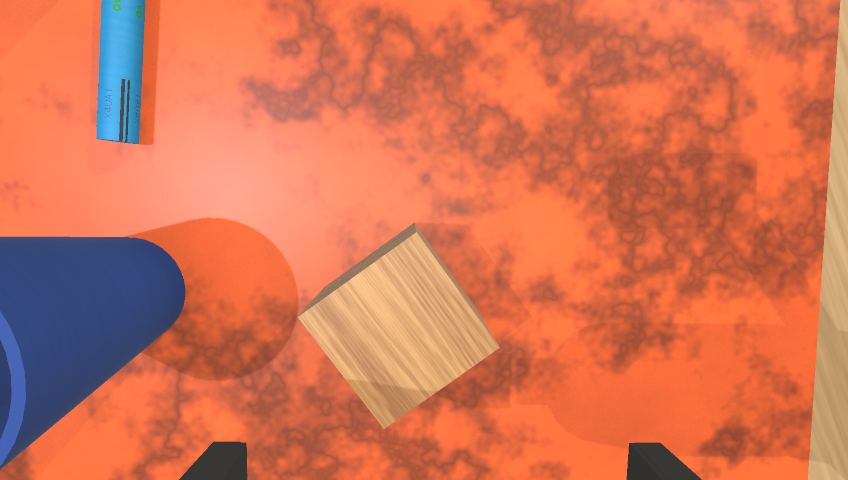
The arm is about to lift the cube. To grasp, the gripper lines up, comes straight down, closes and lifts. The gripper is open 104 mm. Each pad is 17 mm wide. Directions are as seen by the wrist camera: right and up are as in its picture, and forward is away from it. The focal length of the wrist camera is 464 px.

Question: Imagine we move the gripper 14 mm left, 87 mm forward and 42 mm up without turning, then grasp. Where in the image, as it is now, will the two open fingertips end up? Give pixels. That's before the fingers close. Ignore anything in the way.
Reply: [287, 285] and [513, 288]

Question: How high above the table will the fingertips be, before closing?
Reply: 12 mm

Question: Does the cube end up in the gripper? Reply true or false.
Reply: true
